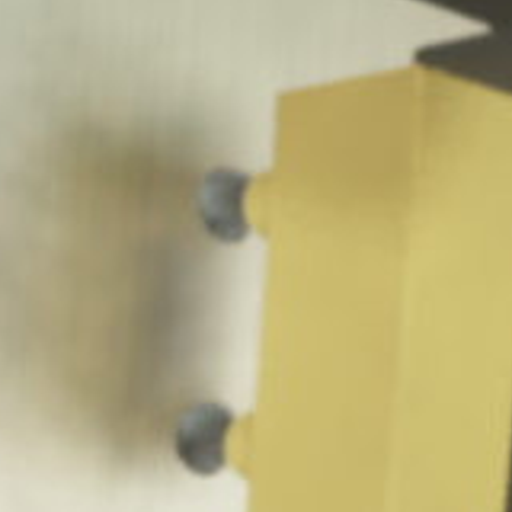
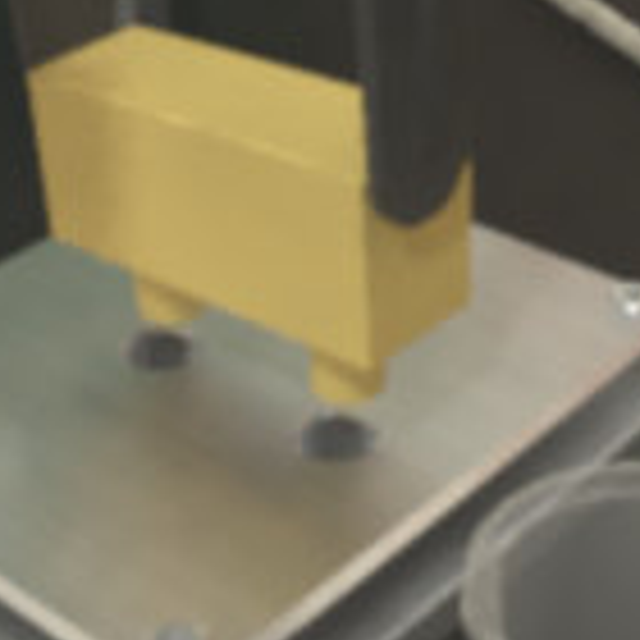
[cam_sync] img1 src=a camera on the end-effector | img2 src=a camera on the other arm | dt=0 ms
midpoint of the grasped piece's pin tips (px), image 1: [260, 324]
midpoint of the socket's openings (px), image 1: [219, 320]
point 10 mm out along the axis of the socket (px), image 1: [269, 326]
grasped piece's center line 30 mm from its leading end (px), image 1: [444, 335]
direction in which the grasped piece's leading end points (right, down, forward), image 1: [-0.48, -0.05, 0.88]
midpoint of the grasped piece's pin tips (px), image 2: [257, 346]
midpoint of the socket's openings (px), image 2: [244, 390]
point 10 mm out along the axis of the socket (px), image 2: [239, 319]
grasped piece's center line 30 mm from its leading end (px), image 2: [237, 116]
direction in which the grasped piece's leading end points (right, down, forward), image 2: [0.08, 0.81, 0.58]
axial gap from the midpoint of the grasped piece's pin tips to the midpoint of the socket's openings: 4.8 mm
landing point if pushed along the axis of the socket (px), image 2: [260, 379]
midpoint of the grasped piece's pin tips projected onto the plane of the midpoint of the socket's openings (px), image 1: [237, 322]
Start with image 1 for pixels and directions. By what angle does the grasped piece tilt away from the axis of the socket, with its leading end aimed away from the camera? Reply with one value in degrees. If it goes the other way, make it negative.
0
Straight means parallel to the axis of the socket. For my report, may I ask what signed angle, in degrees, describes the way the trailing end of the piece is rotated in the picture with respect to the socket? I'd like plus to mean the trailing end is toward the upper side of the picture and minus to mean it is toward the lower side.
+2°
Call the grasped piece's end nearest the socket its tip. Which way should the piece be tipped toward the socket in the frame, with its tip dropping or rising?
rising
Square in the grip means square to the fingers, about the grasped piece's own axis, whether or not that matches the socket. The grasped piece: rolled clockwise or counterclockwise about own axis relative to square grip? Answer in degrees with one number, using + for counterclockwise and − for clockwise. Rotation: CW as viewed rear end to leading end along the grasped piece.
0
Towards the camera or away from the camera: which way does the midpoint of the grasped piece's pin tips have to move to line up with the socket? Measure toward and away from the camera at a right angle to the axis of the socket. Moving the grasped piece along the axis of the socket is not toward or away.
towards
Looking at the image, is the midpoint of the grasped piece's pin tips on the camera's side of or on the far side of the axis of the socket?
far side
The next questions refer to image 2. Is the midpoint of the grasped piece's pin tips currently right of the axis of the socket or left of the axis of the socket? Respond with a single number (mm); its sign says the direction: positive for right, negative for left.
1.9
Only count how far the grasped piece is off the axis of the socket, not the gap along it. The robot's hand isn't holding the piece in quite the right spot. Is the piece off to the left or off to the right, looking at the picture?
It's off to the right.
